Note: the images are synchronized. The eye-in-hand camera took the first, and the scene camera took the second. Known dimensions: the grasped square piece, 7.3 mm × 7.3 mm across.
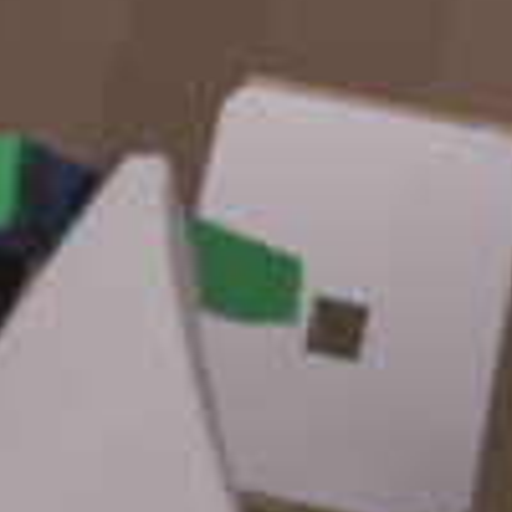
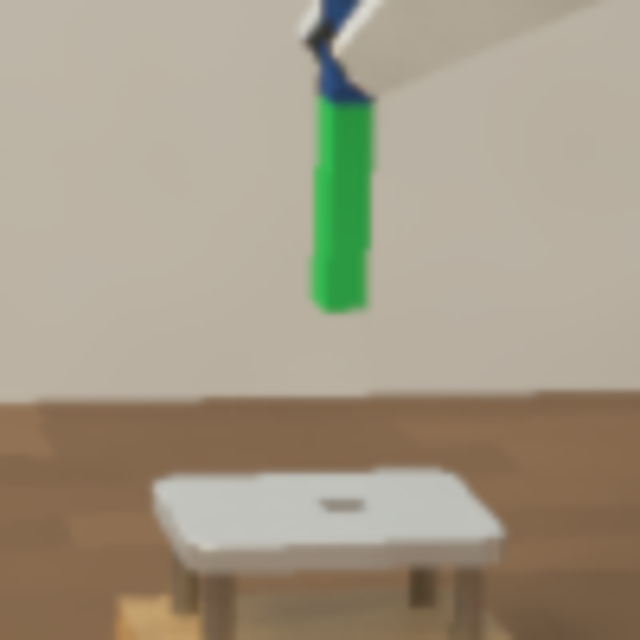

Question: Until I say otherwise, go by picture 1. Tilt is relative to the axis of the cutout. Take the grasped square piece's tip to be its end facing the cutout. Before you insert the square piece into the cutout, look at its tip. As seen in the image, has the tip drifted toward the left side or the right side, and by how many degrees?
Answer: The right side, 8 degrees
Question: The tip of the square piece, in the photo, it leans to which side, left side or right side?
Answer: right
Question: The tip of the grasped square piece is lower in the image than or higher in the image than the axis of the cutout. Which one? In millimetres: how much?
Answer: Higher, 1.8 mm
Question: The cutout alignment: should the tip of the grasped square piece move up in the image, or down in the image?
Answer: Down
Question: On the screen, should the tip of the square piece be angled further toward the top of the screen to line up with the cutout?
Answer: Yes
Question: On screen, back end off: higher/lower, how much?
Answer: Higher, 3°
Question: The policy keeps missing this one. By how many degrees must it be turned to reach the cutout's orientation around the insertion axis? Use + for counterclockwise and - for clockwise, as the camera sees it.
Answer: -10°
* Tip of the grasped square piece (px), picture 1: (270, 291)
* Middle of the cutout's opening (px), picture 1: (336, 328)
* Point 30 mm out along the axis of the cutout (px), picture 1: (277, 311)
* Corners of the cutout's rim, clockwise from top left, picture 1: (314, 294), (370, 306), (358, 363), (302, 350)
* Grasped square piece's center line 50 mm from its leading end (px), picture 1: (30, 203)
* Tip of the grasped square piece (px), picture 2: (338, 304)
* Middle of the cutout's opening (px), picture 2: (344, 504)
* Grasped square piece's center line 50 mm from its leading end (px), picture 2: (349, 13)
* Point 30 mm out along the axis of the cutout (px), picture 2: (348, 331)
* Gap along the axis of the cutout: 34.6 mm
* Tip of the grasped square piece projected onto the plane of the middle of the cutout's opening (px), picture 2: (333, 505)
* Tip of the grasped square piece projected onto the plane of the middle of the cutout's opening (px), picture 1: (339, 315)
